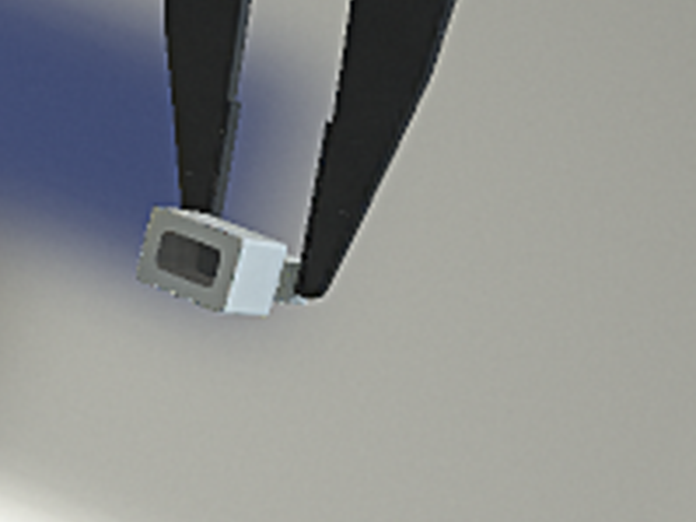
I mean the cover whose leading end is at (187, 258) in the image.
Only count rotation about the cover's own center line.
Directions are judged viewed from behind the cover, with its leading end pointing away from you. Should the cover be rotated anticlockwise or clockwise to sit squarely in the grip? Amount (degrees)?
5° clockwise
